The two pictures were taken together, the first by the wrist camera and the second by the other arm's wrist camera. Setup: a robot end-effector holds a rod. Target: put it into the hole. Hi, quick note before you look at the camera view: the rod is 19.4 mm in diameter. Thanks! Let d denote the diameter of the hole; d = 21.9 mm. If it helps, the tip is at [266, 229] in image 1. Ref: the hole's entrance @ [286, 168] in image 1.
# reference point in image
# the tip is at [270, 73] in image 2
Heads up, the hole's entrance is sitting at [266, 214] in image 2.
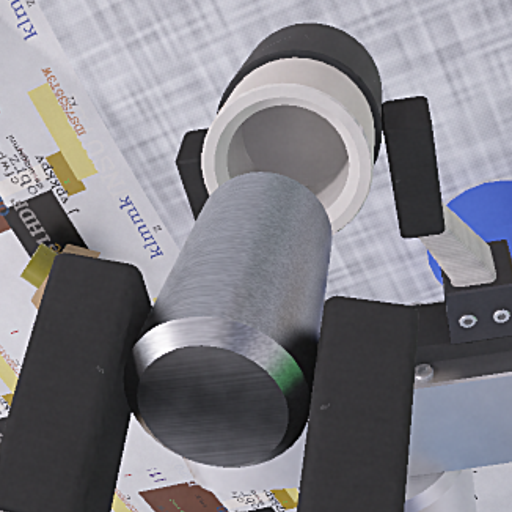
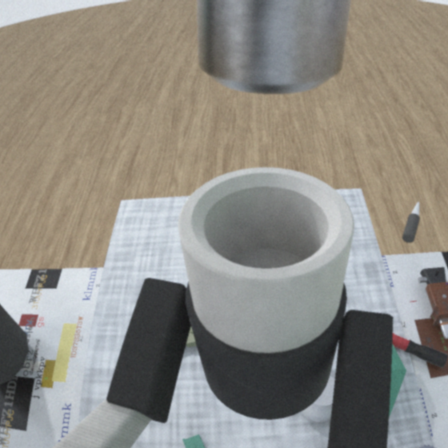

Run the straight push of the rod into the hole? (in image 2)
Yes. It's lined up and straight, so slide it straight in.
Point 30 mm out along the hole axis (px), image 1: [262, 244]
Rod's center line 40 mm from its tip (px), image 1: [215, 396]
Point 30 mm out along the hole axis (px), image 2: [271, 38]
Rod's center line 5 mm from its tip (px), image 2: [271, 38]
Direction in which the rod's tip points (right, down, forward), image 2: [-0.10, 0.75, 0.66]
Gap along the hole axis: 25.0 mm
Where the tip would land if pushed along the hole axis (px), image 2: [266, 214]
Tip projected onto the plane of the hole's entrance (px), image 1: [286, 168]
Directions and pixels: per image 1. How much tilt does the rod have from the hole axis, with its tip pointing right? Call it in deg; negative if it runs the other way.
0
